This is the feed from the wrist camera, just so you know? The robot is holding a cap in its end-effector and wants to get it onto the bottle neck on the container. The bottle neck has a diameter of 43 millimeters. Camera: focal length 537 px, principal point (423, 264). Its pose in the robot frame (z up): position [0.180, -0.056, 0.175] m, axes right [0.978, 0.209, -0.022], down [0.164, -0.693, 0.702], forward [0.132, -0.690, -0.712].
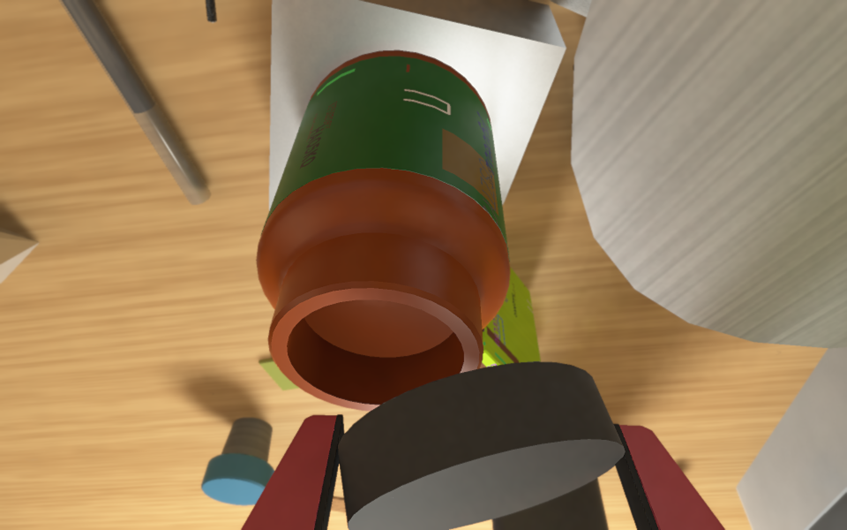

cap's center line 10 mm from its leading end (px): (483, 480)
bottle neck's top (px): (375, 358)

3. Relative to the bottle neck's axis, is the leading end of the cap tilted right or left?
left

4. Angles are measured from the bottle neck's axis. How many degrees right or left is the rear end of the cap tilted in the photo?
14° right.
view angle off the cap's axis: 72 degrees
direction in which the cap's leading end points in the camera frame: [-0.22, -0.79, 0.57]

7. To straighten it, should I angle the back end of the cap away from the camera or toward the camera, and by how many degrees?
Toward the camera, 9 degrees

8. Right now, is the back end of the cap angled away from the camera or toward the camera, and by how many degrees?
Away from the camera, 9 degrees
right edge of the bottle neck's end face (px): (478, 361)

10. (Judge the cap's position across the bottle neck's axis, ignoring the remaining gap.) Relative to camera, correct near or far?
Near

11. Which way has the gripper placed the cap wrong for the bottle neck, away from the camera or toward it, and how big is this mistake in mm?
Away from the camera, 1 mm.
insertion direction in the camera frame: [0.02, -0.70, 0.71]

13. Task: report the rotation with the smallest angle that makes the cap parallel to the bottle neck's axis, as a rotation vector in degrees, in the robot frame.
[-6, -16, 0]

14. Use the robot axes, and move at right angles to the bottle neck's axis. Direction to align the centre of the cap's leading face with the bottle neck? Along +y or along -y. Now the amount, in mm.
-y, 3 mm
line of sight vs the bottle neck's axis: 55 degrees
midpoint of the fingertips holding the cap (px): (476, 427)
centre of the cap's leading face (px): (468, 424)

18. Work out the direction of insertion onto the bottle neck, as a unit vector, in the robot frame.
[0.00, 0.00, -1.00]
